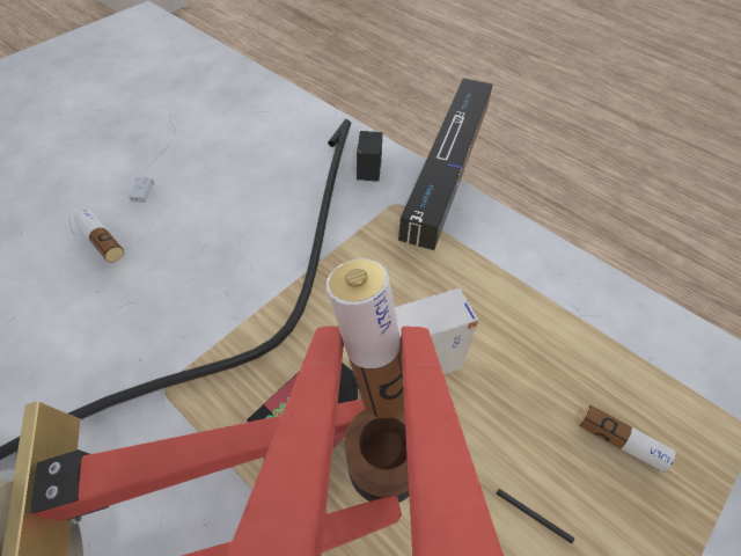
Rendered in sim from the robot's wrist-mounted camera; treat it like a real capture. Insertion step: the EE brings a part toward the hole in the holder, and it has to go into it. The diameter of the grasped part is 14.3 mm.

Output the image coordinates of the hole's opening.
(385, 442)

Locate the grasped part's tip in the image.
(386, 396)

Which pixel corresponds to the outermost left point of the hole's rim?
(359, 441)

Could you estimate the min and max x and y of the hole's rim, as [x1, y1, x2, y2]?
[359, 416, 412, 469]

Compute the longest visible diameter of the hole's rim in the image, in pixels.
54

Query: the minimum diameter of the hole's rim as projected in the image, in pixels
52

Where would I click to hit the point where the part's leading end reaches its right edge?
(410, 395)

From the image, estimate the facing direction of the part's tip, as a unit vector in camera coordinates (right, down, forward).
[0.16, 0.69, 0.71]

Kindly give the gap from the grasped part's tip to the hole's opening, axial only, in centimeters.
1.12

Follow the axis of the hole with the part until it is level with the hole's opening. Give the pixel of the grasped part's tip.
(386, 411)

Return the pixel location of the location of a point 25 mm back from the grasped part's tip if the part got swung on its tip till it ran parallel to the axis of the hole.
(387, 356)

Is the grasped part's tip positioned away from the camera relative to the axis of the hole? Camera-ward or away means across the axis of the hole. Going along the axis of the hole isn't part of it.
yes

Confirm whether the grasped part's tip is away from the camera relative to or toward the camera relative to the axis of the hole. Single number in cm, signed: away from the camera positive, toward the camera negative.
+0.97

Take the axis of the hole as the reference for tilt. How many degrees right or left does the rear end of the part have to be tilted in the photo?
8° right.

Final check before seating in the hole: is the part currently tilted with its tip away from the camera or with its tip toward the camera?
It is tilted with its tip 8° toward the camera.

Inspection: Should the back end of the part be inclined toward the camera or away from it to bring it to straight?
The back end should be inclined 8° toward the camera.

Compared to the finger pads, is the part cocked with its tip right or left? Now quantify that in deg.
8° right

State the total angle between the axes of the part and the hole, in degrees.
11
